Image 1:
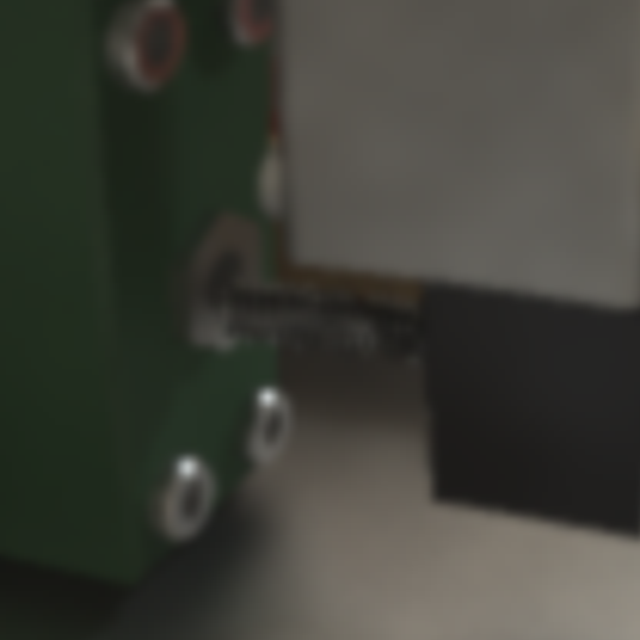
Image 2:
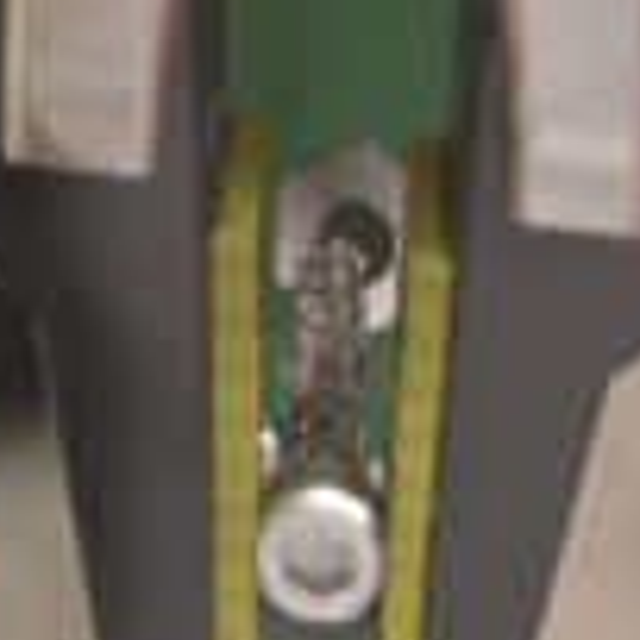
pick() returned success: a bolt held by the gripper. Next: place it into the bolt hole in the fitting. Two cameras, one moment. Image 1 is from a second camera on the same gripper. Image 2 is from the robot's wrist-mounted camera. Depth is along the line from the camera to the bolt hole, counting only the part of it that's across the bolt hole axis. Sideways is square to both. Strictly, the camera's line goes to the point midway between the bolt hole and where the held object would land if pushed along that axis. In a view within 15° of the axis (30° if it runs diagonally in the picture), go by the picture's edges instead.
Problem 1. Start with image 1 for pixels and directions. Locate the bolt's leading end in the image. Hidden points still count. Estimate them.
(231, 309)

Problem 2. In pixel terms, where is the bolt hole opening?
(226, 281)

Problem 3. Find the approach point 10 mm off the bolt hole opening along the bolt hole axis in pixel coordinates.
(336, 297)

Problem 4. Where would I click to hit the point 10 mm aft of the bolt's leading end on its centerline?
(348, 322)

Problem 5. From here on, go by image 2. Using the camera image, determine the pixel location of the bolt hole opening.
(356, 244)

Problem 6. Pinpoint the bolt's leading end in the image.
(330, 275)

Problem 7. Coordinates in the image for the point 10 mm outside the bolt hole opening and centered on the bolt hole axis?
(340, 309)

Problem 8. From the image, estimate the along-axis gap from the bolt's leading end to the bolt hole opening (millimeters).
1

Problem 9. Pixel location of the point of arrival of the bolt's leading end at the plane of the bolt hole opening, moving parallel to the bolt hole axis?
(332, 266)

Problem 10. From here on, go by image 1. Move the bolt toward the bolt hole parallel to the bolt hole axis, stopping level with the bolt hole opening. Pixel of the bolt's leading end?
(217, 306)

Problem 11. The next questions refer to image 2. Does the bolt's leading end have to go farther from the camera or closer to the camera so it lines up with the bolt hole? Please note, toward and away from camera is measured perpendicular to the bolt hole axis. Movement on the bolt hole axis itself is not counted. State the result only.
Closer

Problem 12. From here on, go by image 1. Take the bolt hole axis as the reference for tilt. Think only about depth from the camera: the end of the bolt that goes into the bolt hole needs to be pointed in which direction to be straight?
Away from the camera

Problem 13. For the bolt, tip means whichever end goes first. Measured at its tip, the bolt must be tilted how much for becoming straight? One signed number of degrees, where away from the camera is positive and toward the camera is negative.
+4.8°
